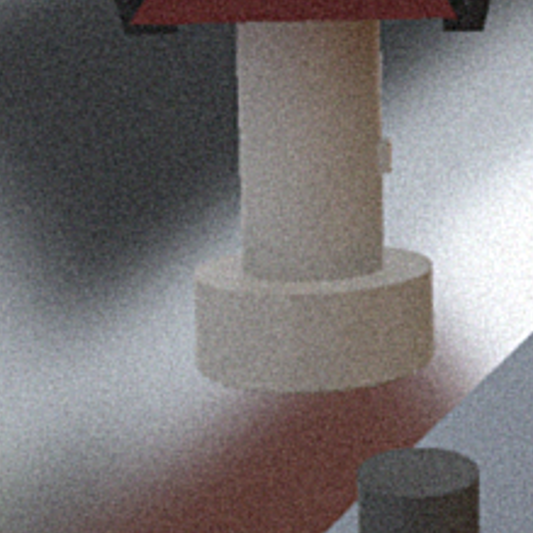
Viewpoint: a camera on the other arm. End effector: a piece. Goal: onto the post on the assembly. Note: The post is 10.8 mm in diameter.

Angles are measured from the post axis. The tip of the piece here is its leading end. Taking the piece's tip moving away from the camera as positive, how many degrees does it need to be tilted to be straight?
1.7°

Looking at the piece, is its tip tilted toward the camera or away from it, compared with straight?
toward

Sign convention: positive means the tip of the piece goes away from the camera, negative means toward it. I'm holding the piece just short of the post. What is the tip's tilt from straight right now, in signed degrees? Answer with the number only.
-1.7

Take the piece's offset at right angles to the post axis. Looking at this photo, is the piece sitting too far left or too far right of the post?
It's sitting too far left.

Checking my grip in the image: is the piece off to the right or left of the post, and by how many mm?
Left, 9.2 mm

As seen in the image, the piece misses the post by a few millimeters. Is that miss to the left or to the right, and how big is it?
To the left, 9.2 mm

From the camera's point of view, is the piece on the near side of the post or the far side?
The far side.
